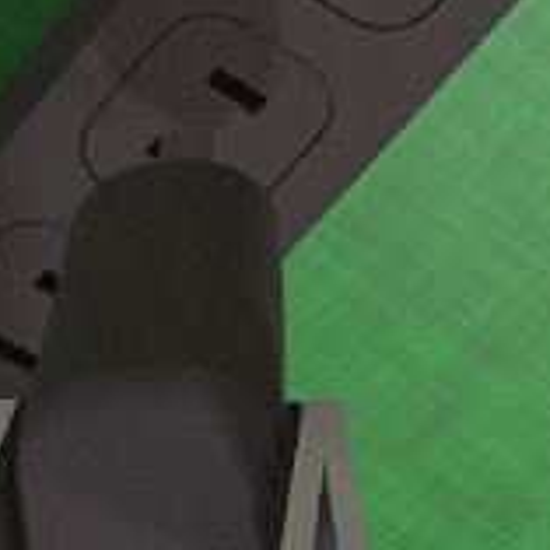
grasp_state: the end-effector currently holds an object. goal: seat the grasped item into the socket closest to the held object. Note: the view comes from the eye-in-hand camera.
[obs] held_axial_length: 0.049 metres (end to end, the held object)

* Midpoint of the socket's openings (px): [206, 127]
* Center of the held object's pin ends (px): [193, 182]
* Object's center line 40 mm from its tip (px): [162, 449]
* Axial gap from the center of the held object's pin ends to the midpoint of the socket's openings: 11.6 mm
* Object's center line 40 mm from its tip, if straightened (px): [128, 470]
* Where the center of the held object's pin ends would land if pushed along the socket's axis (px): [207, 121]

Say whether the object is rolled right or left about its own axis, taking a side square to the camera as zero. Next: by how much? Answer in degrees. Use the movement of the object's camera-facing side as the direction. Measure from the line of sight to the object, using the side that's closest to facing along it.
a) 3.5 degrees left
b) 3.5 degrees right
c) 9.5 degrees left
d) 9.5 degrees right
c

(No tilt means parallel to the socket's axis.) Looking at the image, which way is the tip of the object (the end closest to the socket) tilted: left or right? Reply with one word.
left

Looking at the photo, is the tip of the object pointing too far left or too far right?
It's pointing too far left.

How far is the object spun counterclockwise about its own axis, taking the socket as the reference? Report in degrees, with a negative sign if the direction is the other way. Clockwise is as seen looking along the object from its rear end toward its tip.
39.0

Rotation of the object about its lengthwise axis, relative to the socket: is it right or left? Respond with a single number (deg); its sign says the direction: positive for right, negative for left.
-39.0

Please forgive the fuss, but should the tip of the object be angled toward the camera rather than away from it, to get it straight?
Yes

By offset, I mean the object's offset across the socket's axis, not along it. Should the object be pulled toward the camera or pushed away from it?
pushed

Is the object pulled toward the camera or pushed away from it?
pulled
